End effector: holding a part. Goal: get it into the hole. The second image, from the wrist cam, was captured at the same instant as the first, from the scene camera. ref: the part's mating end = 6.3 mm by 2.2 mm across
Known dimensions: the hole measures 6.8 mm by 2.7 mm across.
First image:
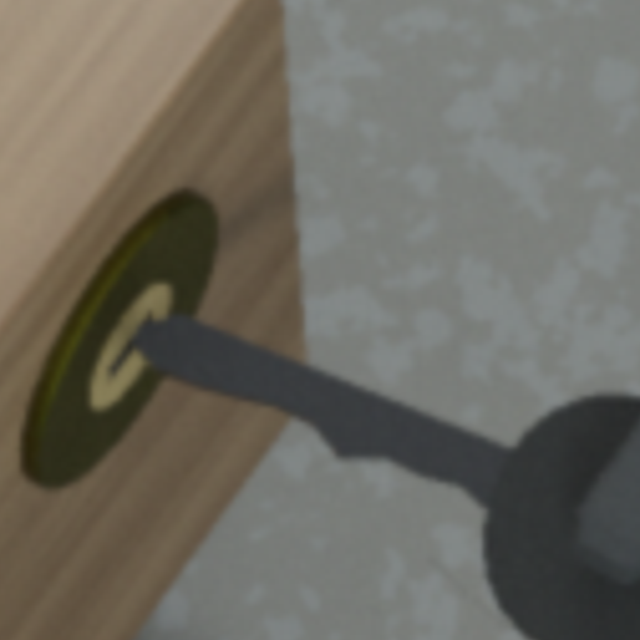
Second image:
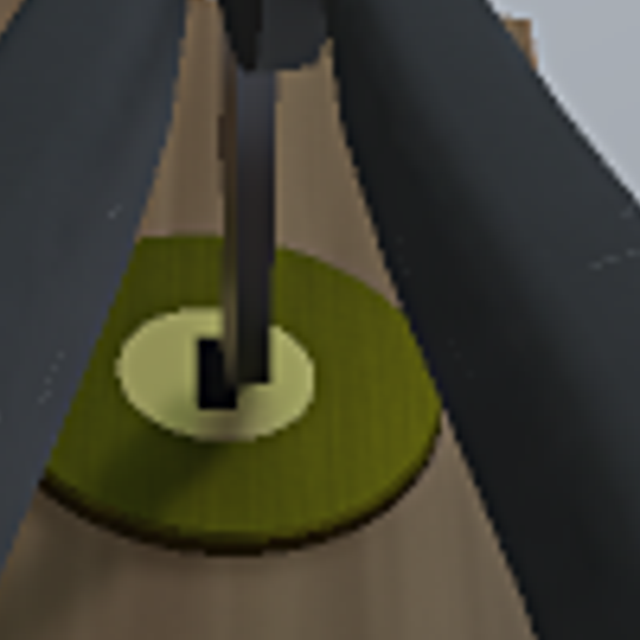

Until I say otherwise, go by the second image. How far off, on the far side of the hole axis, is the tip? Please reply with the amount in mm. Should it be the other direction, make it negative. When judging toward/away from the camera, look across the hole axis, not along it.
-0.2

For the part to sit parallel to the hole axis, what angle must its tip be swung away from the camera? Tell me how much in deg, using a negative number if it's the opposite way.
-10

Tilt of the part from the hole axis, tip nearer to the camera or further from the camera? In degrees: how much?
10° further

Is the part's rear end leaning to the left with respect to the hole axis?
Yes

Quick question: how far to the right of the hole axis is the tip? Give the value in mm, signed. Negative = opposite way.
1.7

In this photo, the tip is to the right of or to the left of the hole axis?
Right

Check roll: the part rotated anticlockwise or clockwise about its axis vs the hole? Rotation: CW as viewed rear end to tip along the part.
Anticlockwise

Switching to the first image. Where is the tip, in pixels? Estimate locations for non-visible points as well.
(135, 336)

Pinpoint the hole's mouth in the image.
(130, 346)

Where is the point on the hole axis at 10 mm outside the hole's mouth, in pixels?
(228, 401)

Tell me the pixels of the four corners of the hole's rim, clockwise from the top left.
(151, 308), (152, 323), (108, 383), (107, 369)

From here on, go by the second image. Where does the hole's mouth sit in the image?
(216, 373)

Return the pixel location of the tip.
(243, 374)

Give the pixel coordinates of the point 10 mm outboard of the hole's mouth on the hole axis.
(232, 255)

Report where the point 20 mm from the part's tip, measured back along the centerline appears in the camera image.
(244, 166)

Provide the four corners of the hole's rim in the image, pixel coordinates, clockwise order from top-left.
(196, 335), (238, 339), (238, 411), (193, 408)

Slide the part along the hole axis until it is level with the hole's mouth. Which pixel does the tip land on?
(242, 378)

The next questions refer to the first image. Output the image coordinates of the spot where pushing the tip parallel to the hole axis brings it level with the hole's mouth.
(131, 334)
